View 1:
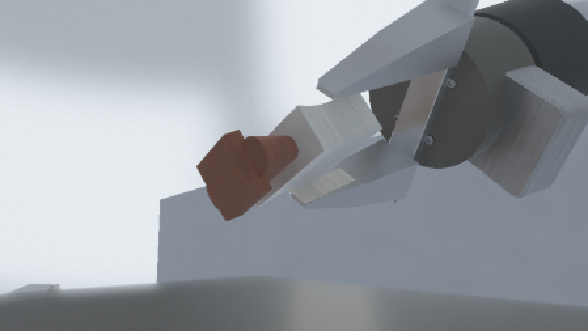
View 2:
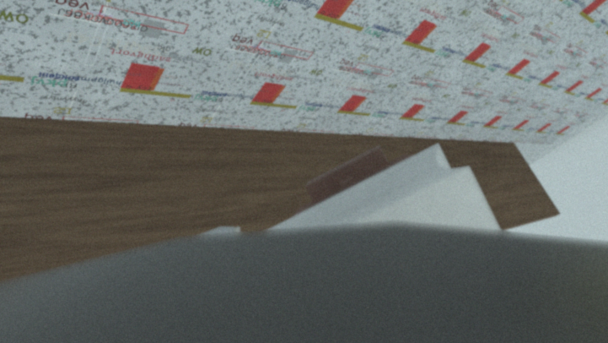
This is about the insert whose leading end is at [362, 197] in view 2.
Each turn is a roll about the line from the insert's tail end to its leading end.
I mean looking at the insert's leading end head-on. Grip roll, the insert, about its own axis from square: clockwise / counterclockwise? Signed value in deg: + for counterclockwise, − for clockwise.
-28.1

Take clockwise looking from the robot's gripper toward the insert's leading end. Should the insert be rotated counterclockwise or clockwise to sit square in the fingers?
clockwise

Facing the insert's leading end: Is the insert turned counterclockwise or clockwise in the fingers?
clockwise
